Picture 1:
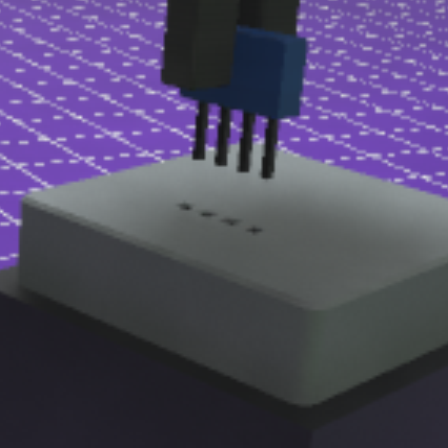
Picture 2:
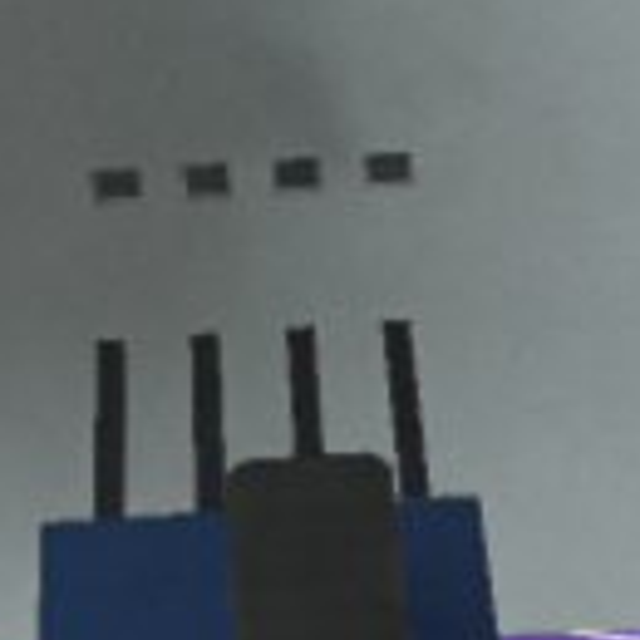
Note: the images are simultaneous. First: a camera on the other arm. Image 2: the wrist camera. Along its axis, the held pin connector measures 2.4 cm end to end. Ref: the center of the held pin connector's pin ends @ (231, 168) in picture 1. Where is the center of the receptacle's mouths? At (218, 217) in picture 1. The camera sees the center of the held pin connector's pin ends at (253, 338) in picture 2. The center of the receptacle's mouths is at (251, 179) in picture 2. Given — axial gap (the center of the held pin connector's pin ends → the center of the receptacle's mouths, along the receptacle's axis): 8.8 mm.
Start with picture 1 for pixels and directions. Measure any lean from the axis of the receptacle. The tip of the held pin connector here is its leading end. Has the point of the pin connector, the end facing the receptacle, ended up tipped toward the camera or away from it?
Toward the camera
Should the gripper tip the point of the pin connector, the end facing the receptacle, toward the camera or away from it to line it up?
Away from it
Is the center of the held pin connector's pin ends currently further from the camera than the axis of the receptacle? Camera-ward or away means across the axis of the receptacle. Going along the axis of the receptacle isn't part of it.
Yes
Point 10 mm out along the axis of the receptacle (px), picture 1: (224, 163)
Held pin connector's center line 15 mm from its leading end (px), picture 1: (240, 84)
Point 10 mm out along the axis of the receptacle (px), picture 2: (253, 334)
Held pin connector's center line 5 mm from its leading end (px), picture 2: (257, 425)
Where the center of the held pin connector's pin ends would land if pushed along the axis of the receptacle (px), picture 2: (251, 203)
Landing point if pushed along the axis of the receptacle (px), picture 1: (226, 215)
